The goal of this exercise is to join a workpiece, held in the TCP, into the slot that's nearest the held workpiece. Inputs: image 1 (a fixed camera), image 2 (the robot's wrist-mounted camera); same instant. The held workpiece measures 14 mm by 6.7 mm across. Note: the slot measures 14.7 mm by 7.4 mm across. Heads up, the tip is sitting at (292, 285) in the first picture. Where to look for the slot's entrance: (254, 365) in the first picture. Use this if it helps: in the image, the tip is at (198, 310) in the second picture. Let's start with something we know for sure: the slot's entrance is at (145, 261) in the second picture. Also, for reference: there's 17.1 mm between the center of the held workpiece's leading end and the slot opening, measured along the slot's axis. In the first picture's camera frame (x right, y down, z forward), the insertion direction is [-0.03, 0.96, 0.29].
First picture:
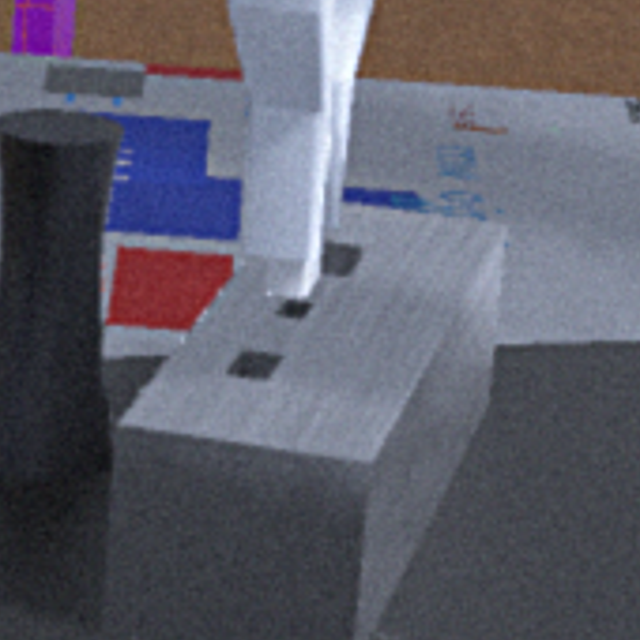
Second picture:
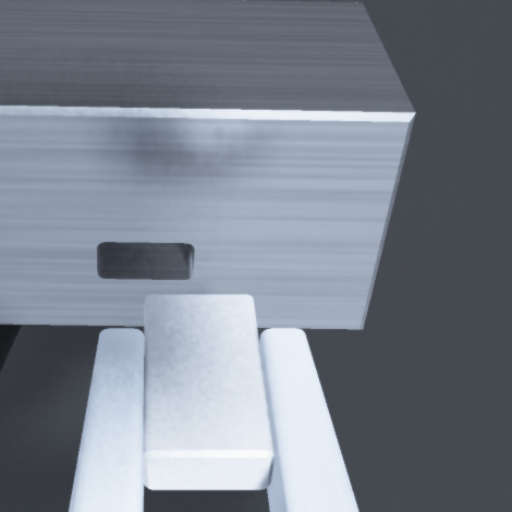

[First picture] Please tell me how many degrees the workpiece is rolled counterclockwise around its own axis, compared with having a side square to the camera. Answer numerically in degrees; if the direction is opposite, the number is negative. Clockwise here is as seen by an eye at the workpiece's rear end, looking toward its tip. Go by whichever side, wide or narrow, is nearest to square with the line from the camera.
-9

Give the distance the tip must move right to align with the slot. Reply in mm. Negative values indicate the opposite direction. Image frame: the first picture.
-5

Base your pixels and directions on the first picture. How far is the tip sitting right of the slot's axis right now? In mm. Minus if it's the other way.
5

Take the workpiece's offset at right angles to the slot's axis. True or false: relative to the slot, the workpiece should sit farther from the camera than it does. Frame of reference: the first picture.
True
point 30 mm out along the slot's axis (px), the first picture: (269, 194)
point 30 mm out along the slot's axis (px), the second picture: (143, 419)
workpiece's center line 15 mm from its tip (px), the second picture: (203, 400)
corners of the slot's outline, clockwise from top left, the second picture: (96, 241), (195, 243), (192, 280), (97, 278)
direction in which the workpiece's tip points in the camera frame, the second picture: [0.00, -0.61, 0.79]
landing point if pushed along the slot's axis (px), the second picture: (193, 229)
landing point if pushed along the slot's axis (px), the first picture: (283, 383)

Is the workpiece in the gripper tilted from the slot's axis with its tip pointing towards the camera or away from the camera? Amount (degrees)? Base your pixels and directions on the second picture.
0°

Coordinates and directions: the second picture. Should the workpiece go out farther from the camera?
Yes
